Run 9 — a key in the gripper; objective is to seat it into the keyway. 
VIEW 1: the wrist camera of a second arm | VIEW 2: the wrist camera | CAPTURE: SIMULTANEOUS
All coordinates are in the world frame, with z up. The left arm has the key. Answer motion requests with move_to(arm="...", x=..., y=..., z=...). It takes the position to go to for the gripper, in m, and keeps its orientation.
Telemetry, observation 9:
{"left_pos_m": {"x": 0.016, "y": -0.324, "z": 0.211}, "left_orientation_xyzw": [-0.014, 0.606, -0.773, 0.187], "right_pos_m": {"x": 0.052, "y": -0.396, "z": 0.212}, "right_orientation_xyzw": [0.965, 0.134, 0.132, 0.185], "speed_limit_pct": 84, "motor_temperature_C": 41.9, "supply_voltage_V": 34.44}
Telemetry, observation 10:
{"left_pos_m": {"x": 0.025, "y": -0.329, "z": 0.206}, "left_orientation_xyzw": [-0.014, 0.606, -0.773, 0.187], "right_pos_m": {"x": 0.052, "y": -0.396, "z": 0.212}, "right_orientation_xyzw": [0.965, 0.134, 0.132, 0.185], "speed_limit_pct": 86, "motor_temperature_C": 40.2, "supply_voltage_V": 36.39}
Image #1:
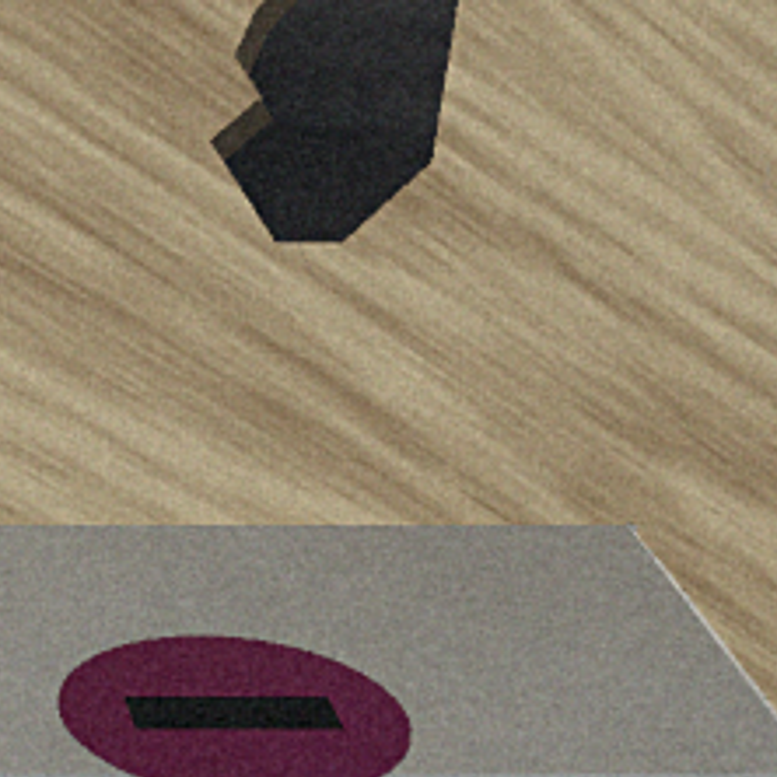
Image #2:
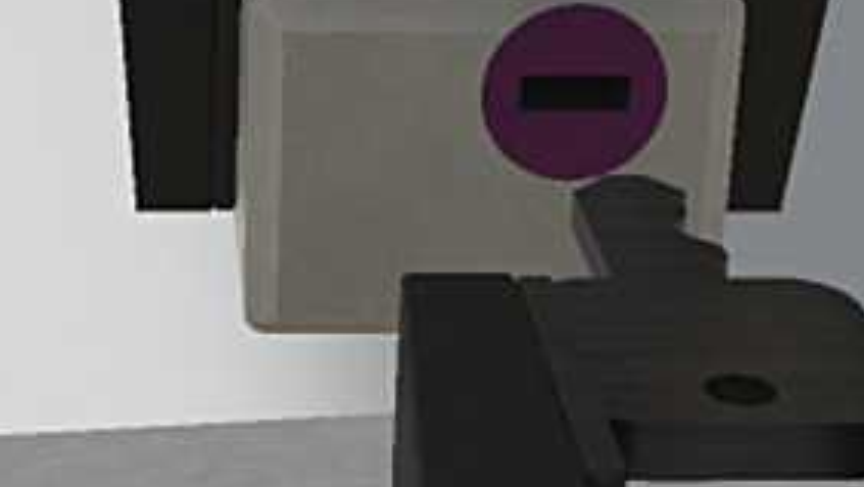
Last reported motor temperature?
40.2 C
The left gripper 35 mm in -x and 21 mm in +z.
move_to(arm="left", x=-0.010, y=-0.329, z=0.227)
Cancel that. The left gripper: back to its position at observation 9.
move_to(arm="left", x=0.016, y=-0.324, z=0.211)
